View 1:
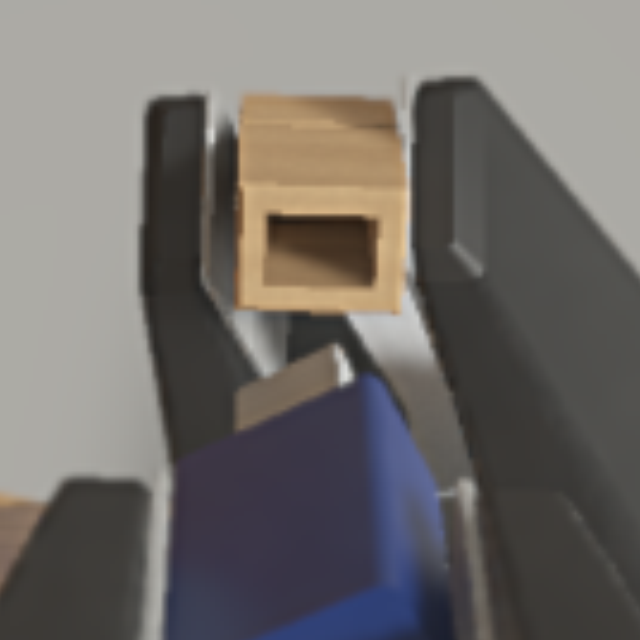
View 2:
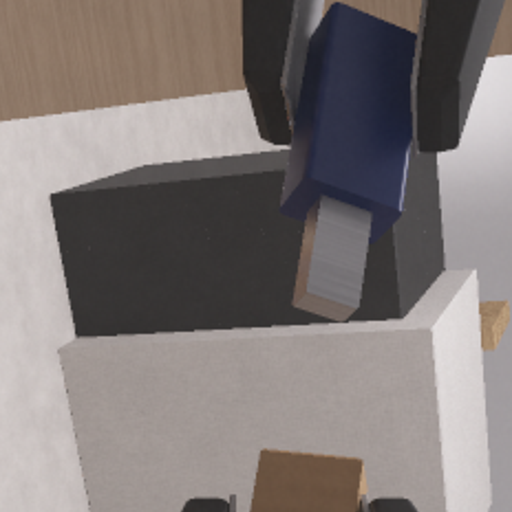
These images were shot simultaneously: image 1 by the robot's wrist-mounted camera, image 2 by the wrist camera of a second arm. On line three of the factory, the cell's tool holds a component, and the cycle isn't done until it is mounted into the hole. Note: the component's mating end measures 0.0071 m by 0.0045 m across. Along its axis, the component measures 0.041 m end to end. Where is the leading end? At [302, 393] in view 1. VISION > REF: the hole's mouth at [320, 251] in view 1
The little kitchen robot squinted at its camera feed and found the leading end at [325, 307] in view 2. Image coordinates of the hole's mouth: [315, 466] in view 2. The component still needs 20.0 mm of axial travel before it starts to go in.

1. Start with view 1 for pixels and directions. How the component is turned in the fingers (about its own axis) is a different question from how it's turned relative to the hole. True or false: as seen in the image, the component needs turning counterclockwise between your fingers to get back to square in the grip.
False

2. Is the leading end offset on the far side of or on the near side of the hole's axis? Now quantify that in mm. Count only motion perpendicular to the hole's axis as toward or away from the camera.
far side, 2 mm

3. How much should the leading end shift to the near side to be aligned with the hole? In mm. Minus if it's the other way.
2

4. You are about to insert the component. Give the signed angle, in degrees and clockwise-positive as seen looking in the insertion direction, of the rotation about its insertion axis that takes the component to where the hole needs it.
+29°

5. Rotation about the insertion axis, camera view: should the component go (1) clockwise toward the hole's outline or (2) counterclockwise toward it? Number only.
1

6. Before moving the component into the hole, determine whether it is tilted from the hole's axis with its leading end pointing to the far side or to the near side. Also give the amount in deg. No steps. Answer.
far side, 1°

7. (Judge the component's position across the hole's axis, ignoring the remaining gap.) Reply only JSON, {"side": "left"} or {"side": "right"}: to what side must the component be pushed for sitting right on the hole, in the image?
{"side": "right"}

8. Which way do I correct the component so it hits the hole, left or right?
right

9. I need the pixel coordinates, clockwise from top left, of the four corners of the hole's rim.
[265, 213], [379, 216], [375, 289], [262, 286]

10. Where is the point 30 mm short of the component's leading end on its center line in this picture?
[307, 607]

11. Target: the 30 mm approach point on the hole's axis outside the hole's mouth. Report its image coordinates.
[332, 420]

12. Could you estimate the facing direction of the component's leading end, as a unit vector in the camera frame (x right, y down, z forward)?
[0.05, -0.41, 0.91]

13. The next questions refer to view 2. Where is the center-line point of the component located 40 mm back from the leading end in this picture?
[365, 47]

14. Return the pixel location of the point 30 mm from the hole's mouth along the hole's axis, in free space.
[349, 249]

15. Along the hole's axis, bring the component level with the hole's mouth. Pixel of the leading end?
[301, 457]

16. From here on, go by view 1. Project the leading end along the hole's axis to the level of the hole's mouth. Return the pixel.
[298, 284]

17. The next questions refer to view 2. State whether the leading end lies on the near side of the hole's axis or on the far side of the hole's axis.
near side
